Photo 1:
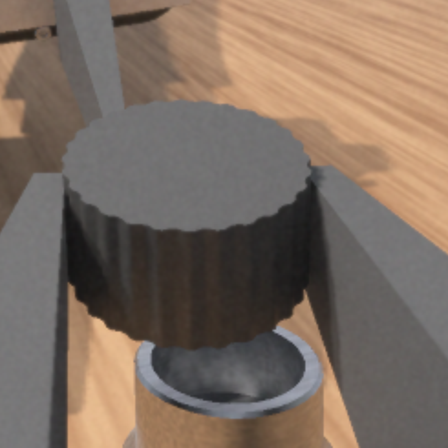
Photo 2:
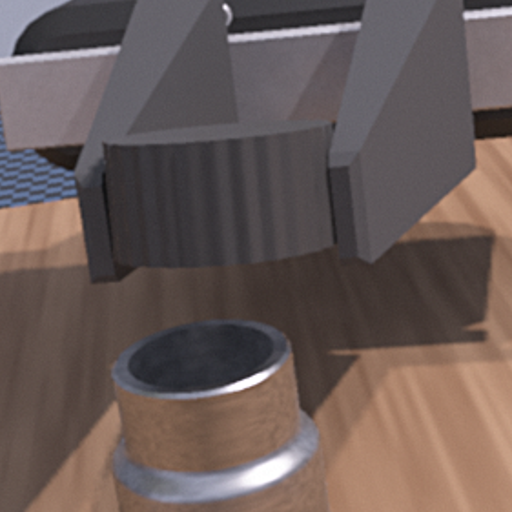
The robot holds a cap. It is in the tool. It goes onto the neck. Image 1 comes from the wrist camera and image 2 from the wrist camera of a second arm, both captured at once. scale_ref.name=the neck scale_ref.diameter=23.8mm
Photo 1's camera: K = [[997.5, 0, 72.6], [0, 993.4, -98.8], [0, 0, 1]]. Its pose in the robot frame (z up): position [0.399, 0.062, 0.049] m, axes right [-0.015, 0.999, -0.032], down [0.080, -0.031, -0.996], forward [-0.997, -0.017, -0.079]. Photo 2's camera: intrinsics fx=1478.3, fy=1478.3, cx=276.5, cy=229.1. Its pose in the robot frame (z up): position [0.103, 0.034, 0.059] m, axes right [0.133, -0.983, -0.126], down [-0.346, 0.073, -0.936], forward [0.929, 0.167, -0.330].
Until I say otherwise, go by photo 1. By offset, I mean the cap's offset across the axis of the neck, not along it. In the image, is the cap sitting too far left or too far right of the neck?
Left
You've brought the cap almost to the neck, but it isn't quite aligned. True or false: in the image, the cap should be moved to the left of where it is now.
False
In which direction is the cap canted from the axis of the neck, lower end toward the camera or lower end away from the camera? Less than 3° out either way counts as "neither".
Away
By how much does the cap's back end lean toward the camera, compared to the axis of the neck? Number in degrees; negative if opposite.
11.8
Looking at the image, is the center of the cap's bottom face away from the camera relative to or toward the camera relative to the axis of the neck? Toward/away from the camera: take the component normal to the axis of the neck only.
Toward
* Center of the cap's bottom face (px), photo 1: [186, 265]
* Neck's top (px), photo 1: [227, 359]
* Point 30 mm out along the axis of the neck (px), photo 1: [222, 129]
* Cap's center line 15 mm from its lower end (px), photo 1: [184, 158]
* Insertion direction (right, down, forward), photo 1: [0.03, 1.00, 0.08]
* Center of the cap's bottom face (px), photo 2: [227, 247]
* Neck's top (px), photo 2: [200, 354]
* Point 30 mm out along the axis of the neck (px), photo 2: [166, 136]
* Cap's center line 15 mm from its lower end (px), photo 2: [217, 132]
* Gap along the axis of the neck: 13.7 mm
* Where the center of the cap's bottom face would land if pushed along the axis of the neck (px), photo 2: [241, 344]
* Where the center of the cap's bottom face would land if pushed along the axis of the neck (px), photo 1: [189, 371]
